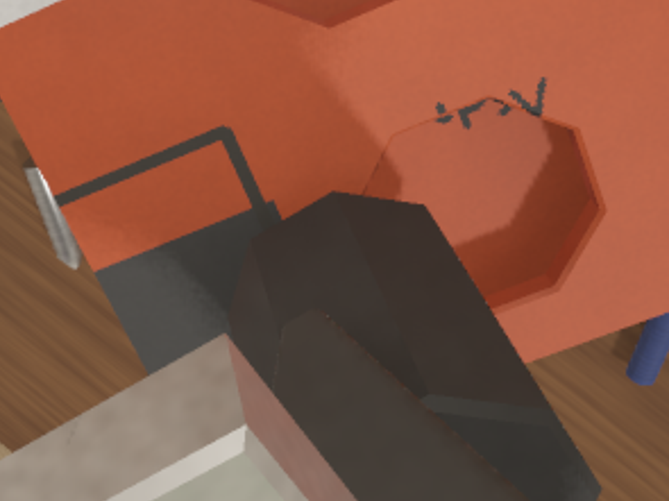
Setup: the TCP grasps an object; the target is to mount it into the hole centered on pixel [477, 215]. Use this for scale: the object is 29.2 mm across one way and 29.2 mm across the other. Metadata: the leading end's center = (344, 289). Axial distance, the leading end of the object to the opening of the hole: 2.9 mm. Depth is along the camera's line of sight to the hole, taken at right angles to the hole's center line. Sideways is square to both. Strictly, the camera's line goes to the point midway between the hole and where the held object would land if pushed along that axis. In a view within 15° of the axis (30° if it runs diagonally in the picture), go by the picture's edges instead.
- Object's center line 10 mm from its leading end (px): (364, 335)
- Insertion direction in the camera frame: [0.02, -0.36, 0.93]
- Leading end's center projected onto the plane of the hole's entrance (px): (340, 278)
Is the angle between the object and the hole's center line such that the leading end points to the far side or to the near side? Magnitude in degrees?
Near side, 5 degrees
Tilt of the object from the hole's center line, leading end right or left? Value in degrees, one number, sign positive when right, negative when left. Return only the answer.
-1
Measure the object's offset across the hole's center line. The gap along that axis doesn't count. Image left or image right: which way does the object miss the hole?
Image left
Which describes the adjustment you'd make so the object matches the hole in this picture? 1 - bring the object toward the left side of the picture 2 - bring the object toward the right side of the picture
2
